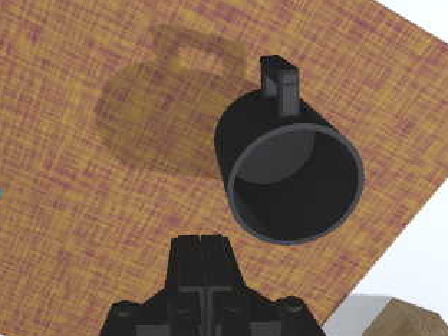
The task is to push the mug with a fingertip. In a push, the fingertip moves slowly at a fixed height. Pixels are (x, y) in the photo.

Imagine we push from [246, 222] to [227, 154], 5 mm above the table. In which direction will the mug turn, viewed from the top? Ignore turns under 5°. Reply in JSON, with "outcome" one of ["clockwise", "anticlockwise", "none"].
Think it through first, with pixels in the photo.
In the photo, it goes mostly up.
The center of mass is at [276, 149]. Projected to the push's height, it's at [266, 134].
The push's line passes left of the center of mass.
Pushing up, left of the center of mass, turns it clockwise.
Answer: {"outcome": "clockwise"}
